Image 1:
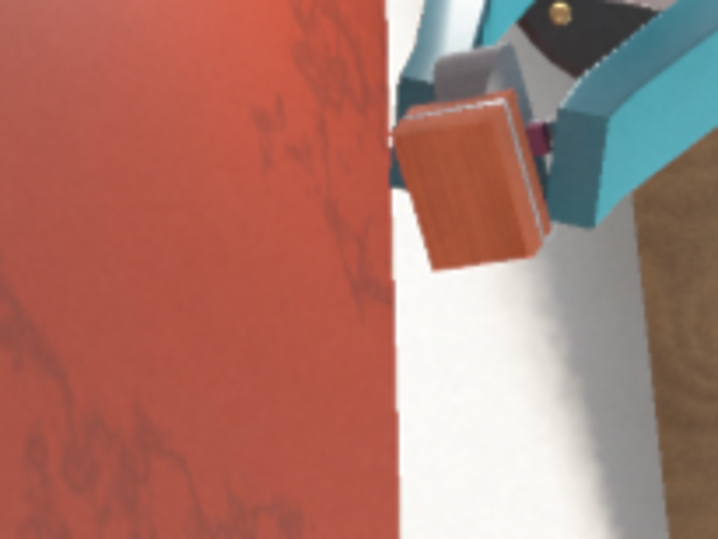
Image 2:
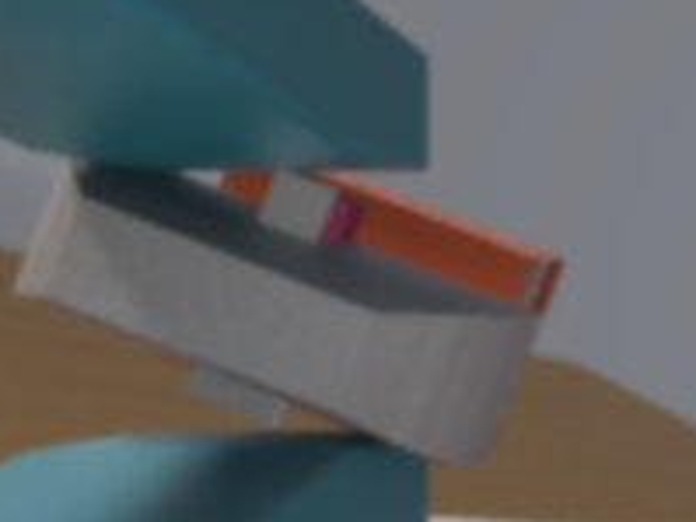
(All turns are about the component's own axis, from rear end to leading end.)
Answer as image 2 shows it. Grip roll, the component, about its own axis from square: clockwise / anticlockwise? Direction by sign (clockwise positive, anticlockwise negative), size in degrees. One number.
21.6
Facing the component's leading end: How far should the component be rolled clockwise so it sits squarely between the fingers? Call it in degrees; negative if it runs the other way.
21.6
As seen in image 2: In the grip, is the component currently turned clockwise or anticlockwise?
clockwise
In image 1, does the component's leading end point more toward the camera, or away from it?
toward
